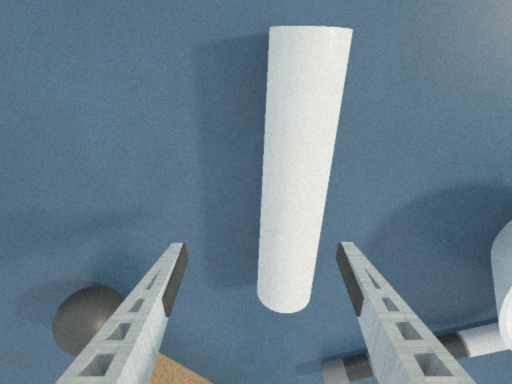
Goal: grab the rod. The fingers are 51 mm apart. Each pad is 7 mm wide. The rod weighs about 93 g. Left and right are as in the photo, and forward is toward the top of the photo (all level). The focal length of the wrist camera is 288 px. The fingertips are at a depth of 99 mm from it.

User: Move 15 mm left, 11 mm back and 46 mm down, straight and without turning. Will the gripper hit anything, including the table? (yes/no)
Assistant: yes

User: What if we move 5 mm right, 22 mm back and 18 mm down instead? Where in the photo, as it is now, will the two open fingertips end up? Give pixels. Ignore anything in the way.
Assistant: (214, 267) and (333, 266)

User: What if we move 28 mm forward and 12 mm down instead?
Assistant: (186, 162) and (338, 160)
